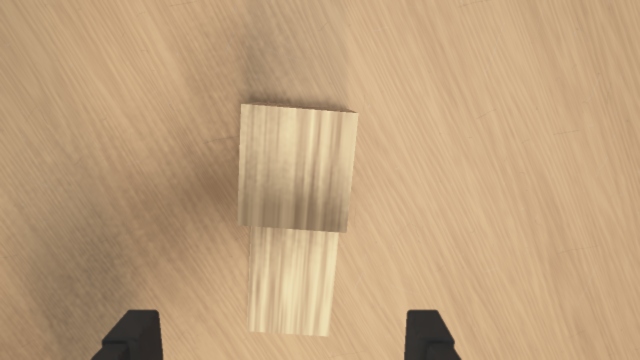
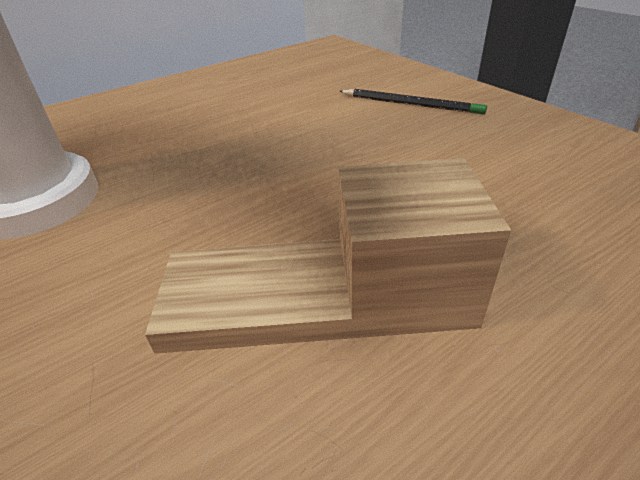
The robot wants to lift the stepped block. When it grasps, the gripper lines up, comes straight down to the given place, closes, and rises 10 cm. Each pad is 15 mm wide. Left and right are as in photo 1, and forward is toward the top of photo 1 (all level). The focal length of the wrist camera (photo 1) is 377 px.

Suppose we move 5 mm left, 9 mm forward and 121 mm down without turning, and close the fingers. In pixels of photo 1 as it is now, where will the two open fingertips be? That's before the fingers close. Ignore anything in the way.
(232, 199) and (353, 199)

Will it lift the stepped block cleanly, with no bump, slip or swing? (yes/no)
yes
